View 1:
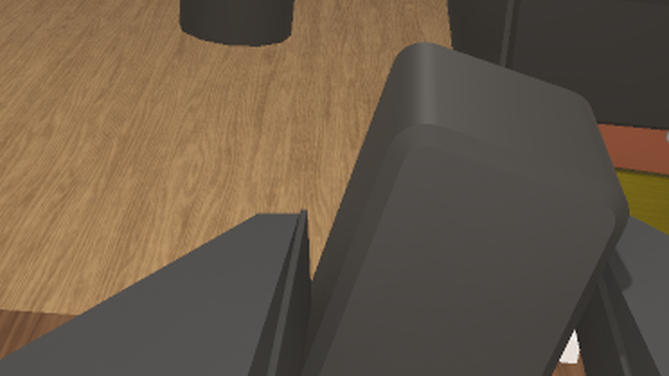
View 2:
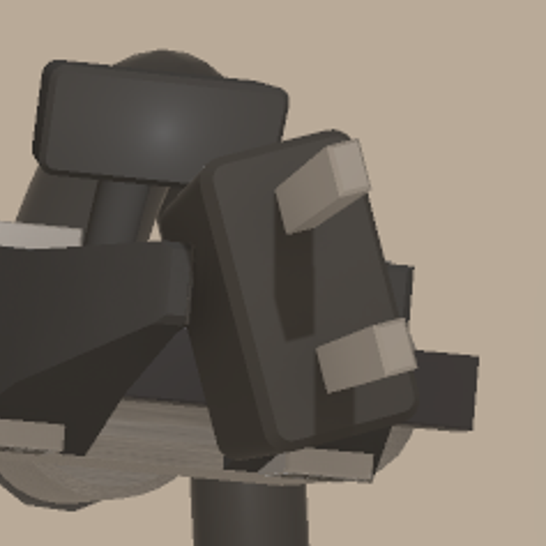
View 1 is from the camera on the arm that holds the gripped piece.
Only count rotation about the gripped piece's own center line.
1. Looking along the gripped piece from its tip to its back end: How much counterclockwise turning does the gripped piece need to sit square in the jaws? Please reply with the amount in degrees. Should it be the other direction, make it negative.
-20

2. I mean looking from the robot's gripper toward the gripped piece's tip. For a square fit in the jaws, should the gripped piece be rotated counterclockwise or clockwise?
counterclockwise

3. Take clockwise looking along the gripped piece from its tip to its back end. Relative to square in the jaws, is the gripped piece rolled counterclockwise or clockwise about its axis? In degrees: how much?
20° counterclockwise

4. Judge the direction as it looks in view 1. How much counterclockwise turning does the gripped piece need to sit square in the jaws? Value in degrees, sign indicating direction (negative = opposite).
20
